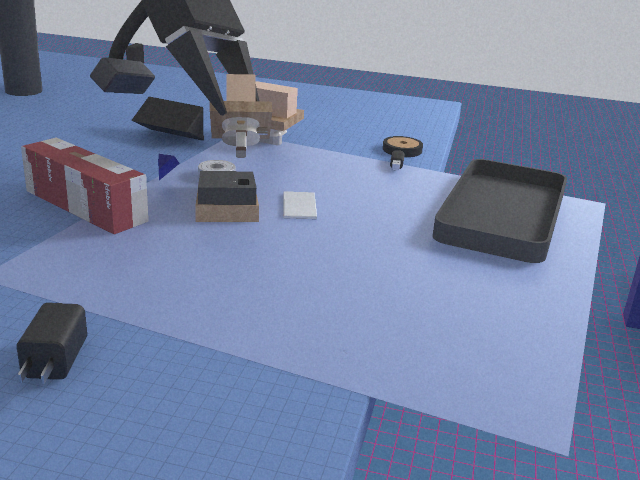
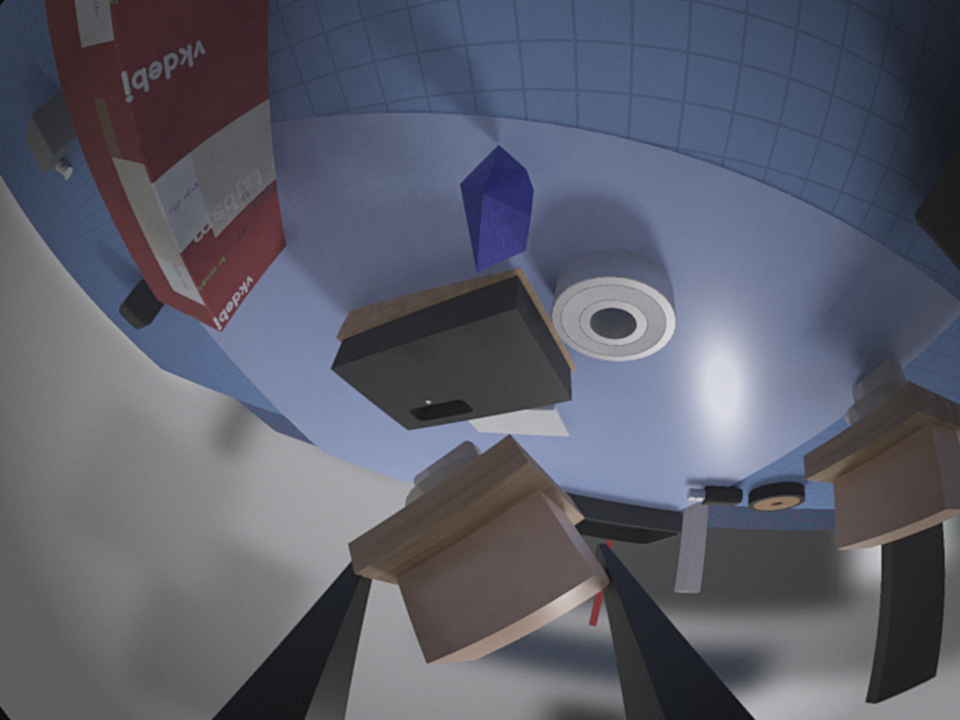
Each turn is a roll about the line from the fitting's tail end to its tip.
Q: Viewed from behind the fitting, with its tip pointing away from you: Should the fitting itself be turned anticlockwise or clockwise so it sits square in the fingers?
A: clockwise
